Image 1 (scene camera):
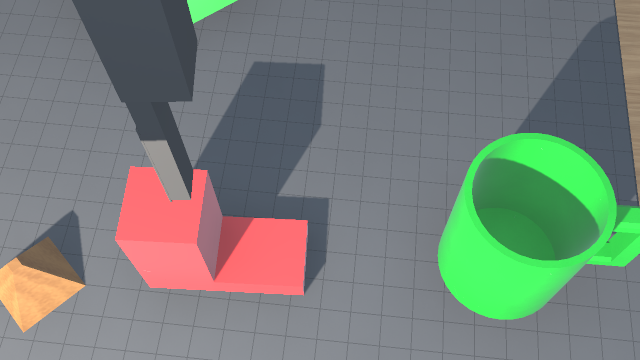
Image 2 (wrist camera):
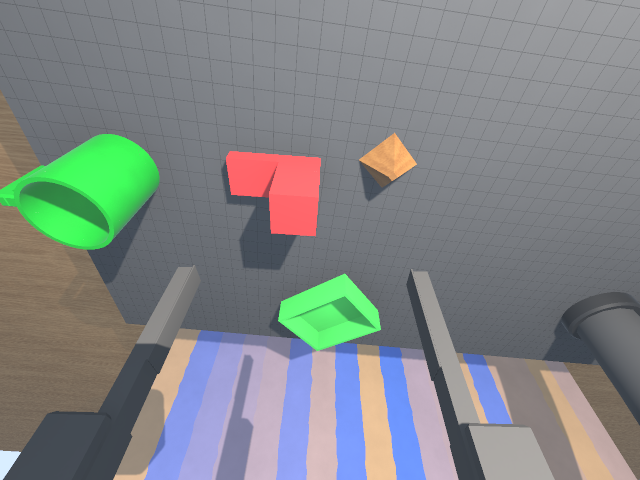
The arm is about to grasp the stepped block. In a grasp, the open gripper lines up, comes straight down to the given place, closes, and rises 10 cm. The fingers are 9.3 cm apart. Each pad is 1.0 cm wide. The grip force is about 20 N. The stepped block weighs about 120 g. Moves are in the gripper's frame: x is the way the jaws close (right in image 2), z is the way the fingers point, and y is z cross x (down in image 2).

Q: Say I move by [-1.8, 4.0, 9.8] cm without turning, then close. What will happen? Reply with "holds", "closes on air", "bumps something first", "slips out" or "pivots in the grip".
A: closes on air
